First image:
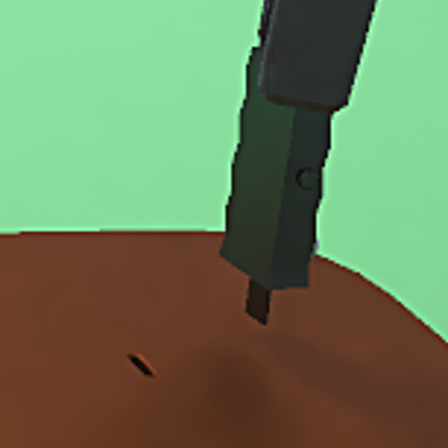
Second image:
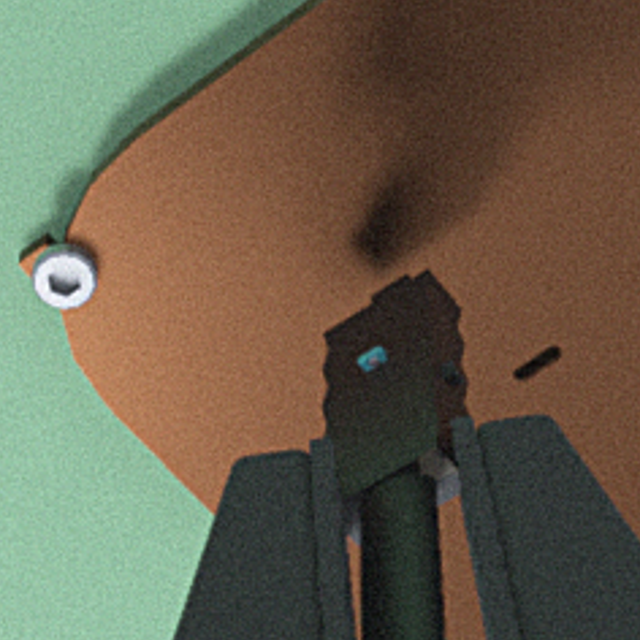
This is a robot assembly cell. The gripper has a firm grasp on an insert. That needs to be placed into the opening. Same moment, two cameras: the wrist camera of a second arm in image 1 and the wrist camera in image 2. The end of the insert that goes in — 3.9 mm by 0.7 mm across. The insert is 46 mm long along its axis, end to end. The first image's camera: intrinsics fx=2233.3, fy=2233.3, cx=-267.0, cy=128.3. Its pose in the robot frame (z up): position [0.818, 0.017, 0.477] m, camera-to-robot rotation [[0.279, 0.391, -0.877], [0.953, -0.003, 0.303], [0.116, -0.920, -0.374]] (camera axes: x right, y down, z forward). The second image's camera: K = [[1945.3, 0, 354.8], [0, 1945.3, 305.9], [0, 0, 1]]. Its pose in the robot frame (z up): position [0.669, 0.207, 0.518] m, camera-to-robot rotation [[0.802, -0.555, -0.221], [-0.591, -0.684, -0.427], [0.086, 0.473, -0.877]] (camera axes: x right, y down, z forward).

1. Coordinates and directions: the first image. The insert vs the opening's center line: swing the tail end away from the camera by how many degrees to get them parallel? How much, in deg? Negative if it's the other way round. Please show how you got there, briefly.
Tip at [255, 318]
20 mm back along its center line: [283, 133]
If it were straight, that would be at [296, 141]
The difference has a component of 5.9 px away from the camera
At about 3.35 px/mm, that's 5.9 / 3.35 = 1.8 mm
Its tail end leans asin(1.8 / 20) = 5° that way, so its tip points toward the camera
Answer: -5
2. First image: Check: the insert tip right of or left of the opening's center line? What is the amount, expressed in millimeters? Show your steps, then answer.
Tip at [255, 318], opening at [142, 365]
Gap along the axis ≈ 2.2 mm
Pushed straight in, it lands at [251, 337]
Its miss has a component of 100.5 px right
Scale that way ≈ 10.02 px/mm
Offset = 100.5 / 10.02 = 10.0 mm
Answer: 10.0 mm right
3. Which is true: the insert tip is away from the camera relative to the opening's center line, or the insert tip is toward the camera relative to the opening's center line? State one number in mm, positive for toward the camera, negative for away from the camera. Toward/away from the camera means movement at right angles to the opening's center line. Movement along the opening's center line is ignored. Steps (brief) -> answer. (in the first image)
The first image: tip at [255, 318], opening at [142, 365]
The second image: tip at [390, 286], opening at [537, 364]
Let g be the gap along the axis, d the offset away from the first image's camera, and s the offset to the right in the first image
s ≈ 10.0 mm
In the first image it looks 7.3 mm out along the axis: 0.9 g + 0.44 d - 0.01 s = 7.3
In the second image it looks -9.3 mm across the axis (right is positive): -0.97 d + 0.26 s = -9.3
Solving: g = 2.2 mm, d = 12.3 mm
Answer: -12.3
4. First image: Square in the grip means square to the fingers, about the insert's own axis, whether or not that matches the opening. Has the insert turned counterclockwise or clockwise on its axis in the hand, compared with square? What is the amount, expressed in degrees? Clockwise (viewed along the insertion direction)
29° counterclockwise
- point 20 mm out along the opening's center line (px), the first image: [180, 183]
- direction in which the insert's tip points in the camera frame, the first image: [-0.08, 0.96, 0.28]
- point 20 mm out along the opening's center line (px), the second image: [581, 494]
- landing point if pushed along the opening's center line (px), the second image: [388, 274]
